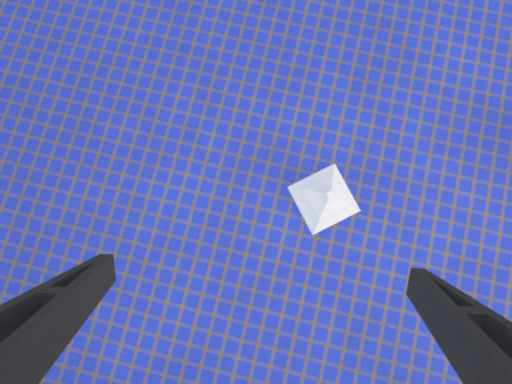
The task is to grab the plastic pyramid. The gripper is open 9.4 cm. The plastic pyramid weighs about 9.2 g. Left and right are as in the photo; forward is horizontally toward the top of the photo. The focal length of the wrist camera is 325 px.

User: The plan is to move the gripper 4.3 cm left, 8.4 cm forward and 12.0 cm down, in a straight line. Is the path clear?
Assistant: No

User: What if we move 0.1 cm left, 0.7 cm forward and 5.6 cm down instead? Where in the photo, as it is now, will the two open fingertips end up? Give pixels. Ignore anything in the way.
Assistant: (164, 242) and (355, 251)

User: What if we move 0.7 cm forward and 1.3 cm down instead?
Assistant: (131, 245) and (390, 256)

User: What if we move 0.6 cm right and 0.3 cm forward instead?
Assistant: (133, 256) and (426, 270)

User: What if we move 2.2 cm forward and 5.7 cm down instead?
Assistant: (167, 214) and (354, 222)

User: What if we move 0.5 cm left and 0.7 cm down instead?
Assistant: (109, 265) and (384, 278)

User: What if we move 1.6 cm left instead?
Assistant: (66, 267) and (358, 280)

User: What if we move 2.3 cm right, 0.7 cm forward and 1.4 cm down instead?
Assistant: (193, 244) and (452, 255)

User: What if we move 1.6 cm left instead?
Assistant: (67, 267) and (359, 280)
